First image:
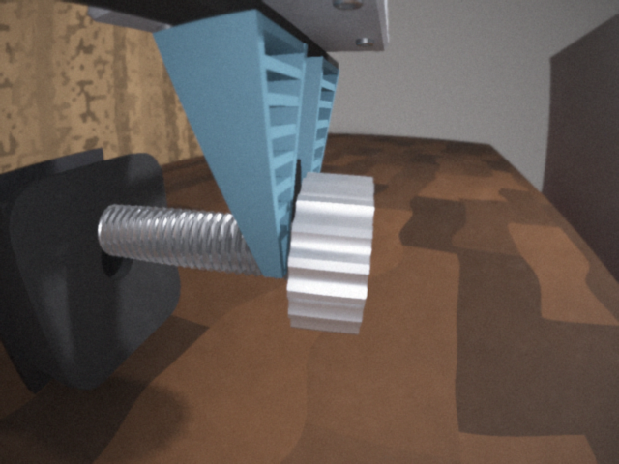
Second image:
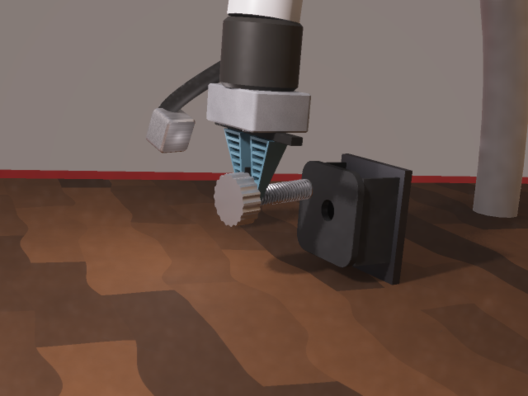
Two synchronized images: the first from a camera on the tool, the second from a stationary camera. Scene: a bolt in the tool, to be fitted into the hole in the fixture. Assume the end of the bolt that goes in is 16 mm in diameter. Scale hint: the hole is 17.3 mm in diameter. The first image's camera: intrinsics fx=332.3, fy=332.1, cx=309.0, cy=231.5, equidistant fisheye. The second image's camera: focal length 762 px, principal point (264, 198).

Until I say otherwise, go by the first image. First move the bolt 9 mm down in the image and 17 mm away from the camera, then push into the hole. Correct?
Not yet. Tilt the bolt's rear end 6.7 degrees toward the camera, pivoting on its leading end. Then make that move, and push it straight in.
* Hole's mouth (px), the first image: (118, 257)
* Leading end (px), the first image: (113, 229)
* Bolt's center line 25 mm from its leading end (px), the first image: (181, 237)
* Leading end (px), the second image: (307, 188)
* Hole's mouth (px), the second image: (327, 210)
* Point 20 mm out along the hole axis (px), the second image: (306, 211)
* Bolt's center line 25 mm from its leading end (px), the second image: (281, 192)
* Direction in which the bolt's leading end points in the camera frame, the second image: [0.80, -0.12, 0.59]
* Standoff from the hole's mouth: 14 mm
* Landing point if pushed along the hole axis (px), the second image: (321, 188)
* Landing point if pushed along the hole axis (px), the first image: (87, 227)
